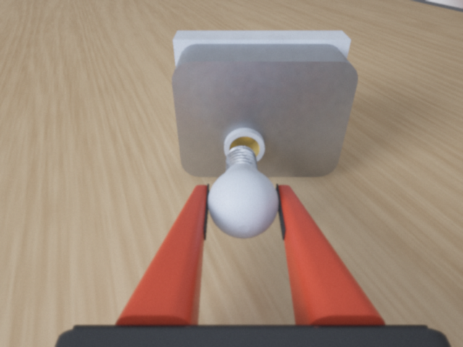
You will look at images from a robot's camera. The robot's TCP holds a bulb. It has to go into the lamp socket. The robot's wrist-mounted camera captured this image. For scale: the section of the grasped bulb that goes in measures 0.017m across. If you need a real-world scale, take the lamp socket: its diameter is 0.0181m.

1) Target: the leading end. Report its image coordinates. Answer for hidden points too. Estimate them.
(241, 157)
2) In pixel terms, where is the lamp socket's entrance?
(244, 149)
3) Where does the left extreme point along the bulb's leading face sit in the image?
(227, 158)
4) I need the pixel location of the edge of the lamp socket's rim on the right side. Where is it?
(259, 148)
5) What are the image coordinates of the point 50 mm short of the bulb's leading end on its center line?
(243, 223)
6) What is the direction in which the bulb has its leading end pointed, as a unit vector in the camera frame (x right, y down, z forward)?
[0.00, -0.61, 0.79]
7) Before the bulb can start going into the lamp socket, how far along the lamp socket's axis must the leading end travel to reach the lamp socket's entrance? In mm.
13 mm
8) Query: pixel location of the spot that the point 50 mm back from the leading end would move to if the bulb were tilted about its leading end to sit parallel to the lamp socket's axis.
(243, 223)
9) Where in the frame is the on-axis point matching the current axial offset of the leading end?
(245, 162)
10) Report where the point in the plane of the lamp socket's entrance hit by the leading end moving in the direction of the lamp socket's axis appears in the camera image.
(240, 145)
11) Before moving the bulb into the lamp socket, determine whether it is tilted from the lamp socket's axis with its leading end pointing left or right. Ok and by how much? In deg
0°
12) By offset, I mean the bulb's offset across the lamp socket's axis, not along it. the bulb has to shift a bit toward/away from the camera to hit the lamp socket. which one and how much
away, 3 mm
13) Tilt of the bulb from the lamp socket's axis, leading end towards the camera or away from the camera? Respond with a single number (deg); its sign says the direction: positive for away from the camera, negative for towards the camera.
0
